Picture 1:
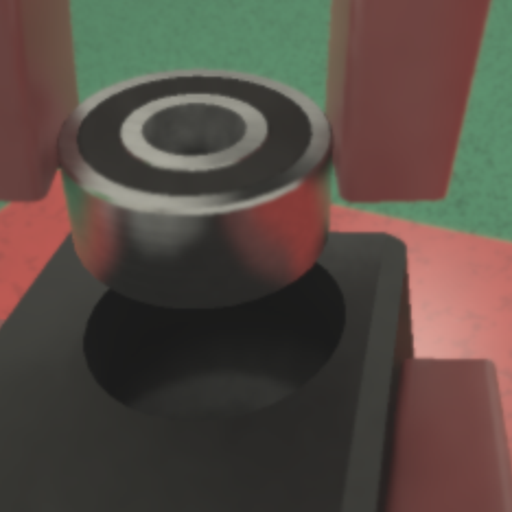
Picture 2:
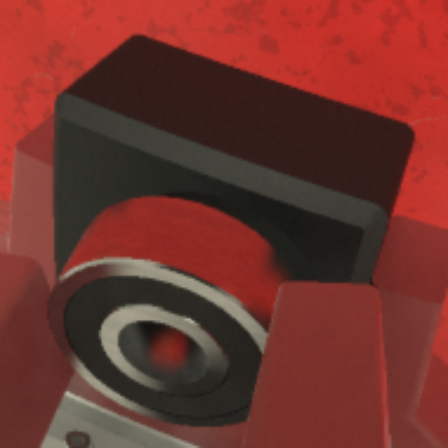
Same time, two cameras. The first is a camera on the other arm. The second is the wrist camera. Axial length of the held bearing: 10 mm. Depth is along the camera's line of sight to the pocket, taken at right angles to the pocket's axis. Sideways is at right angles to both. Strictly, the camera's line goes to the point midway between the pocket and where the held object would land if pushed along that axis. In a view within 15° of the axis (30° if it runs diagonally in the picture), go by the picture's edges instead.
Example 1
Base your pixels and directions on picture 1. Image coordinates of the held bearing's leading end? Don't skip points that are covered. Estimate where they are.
(200, 218)
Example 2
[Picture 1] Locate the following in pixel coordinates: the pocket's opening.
(211, 318)
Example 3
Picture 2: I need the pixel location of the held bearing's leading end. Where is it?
(186, 288)
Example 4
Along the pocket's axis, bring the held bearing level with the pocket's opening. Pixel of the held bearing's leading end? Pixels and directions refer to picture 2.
(212, 246)
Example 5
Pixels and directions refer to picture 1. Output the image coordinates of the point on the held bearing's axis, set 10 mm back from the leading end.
(194, 129)
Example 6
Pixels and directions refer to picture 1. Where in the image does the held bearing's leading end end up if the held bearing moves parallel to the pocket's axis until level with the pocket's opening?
(215, 283)
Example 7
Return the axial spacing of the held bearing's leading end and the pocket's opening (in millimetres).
8.1
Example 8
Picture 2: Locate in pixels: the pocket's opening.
(217, 281)
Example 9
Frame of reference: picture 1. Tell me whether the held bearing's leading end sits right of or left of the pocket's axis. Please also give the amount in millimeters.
1.3 mm right
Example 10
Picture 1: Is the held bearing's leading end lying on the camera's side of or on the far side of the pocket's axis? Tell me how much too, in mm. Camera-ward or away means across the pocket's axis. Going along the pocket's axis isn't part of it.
5.4 mm to the far side
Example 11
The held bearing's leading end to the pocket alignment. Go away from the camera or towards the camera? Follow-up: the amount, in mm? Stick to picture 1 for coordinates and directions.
5.4 mm towards
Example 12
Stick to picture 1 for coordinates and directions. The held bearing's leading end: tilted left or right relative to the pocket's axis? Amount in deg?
6 degrees left
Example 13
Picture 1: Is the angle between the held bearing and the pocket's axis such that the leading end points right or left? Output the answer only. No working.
Left
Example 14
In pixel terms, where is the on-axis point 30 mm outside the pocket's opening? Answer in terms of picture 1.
(148, 24)
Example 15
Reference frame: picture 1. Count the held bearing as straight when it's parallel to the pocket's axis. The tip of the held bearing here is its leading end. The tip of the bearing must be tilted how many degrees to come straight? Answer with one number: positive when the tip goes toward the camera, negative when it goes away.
+4°
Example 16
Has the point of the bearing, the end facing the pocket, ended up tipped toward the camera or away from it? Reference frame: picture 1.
Away from it
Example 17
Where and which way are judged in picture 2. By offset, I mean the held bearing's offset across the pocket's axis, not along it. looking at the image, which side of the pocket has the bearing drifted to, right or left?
left
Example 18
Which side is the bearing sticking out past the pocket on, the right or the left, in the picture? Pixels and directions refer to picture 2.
left
